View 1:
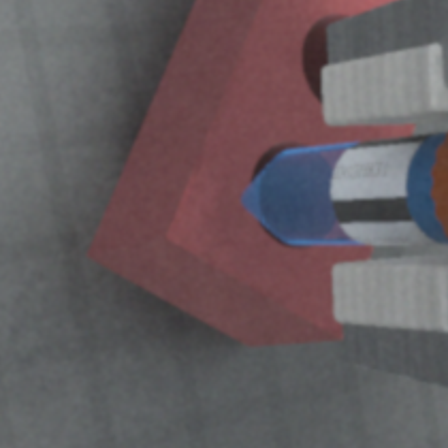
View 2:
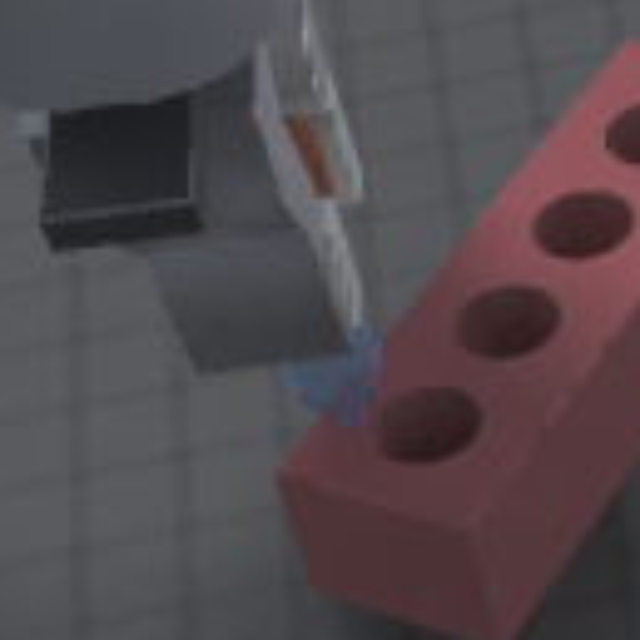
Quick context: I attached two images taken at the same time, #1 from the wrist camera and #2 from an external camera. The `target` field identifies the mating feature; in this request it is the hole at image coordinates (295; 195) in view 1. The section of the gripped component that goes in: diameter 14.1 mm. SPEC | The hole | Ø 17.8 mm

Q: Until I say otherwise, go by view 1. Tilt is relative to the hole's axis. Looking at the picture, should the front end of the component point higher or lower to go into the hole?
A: lower

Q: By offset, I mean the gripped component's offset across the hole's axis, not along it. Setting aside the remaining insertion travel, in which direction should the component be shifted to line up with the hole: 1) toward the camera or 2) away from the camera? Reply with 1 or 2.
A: 2
